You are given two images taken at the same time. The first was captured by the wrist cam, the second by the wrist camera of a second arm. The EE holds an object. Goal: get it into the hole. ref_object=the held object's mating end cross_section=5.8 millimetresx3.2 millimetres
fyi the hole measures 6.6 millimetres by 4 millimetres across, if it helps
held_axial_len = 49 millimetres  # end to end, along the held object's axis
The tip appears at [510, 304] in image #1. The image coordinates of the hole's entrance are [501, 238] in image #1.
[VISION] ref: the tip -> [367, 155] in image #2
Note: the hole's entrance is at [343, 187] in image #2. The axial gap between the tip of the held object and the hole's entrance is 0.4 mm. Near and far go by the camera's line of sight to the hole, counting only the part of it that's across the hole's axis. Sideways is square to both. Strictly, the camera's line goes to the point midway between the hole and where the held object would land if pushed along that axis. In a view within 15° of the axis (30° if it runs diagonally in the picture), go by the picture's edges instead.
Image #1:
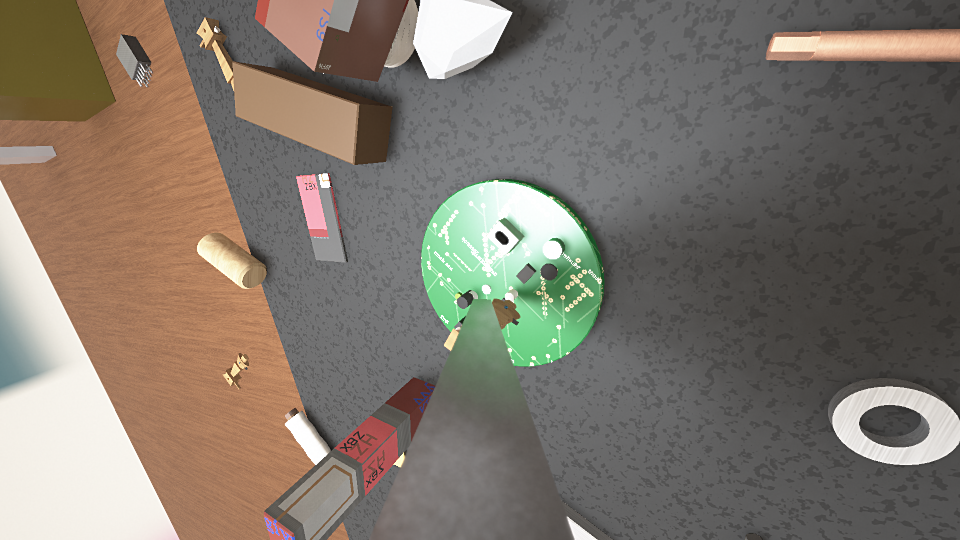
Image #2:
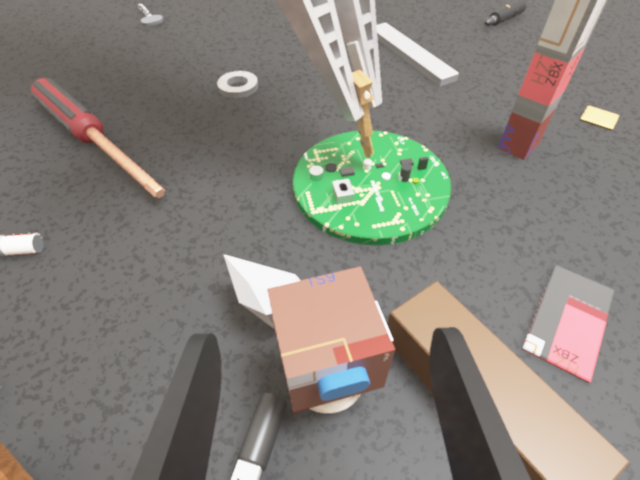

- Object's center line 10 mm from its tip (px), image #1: [503, 311]
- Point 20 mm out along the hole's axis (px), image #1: [479, 250]
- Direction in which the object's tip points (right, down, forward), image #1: [0.37, -0.21, 0.90]
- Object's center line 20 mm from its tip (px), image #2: [364, 126]
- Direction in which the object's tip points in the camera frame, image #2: [0.16, 0.61, 0.78]
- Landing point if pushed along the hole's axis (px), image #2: [367, 155]
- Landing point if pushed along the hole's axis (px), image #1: [511, 304]
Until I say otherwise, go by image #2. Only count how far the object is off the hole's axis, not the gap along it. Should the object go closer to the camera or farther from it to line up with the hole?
Closer
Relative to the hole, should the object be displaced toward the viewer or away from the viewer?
Toward the viewer
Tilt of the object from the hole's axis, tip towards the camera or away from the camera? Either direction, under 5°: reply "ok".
ok
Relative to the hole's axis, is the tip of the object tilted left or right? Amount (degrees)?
8° right
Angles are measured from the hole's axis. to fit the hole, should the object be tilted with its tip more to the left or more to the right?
left
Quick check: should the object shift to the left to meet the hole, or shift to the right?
It should shift to the left.
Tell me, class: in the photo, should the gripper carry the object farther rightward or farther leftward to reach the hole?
It should carry it farther leftward.
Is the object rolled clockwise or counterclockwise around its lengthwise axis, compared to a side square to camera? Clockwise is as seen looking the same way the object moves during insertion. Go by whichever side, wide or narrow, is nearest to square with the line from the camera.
Counterclockwise
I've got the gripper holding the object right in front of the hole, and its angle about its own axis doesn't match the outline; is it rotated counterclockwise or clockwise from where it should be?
It's rotated 12° counterclockwise from where it should be.
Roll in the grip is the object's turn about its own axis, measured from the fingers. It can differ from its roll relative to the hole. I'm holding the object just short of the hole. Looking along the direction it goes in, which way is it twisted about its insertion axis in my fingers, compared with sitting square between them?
Clockwise
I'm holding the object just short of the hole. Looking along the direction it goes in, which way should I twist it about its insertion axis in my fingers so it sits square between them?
Counterclockwise
